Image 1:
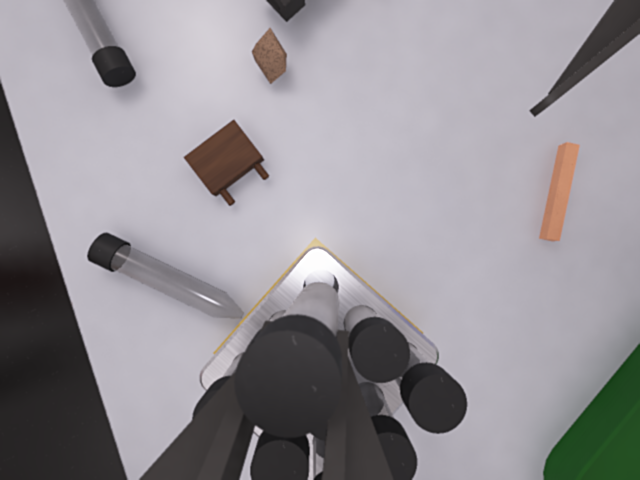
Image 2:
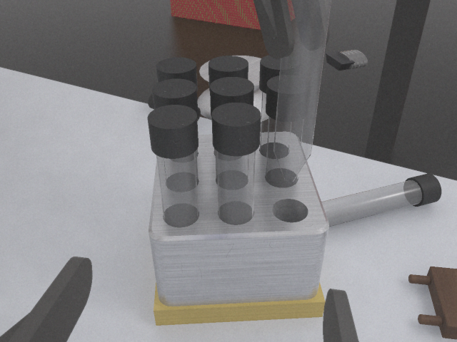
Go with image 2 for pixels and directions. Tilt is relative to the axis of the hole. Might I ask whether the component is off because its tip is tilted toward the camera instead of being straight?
Yes

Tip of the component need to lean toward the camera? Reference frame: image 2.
No

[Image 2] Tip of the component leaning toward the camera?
Yes

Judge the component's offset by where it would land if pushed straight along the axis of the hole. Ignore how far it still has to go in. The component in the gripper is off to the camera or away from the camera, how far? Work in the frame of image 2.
Away from the camera, 2 mm.

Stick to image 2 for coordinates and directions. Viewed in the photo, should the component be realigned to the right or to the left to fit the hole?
Right

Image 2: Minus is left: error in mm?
-2 mm

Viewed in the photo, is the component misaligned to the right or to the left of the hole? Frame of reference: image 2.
Left
